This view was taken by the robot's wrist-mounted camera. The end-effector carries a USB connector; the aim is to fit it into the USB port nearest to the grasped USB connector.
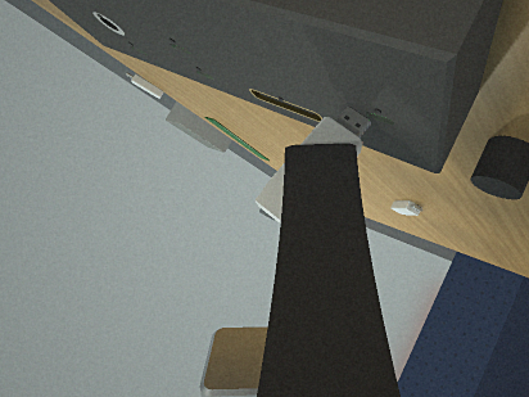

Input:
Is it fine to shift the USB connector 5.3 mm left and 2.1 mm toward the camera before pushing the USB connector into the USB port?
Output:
No. That move goes the wrong way. Swing the USB connector's tail end 11 deg right and 5 deg away from the camera, pivoting on its tip. Twist it 11 deg counterclockwise, as seen from its tail end. Shift the USB connector 5.3 mm right and 2.1 mm toward the camera. Then guide it straight in.
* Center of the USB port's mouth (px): (379, 118)
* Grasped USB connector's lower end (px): (359, 115)
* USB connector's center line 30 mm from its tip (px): (289, 198)
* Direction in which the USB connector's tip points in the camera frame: [0.62, -0.75, 0.22]
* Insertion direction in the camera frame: [0.46, -0.88, 0.14]

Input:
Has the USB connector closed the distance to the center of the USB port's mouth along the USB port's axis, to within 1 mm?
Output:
Yes
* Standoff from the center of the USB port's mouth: 0.9 mm
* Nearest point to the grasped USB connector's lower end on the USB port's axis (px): (378, 121)
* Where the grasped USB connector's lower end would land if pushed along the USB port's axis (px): (360, 112)
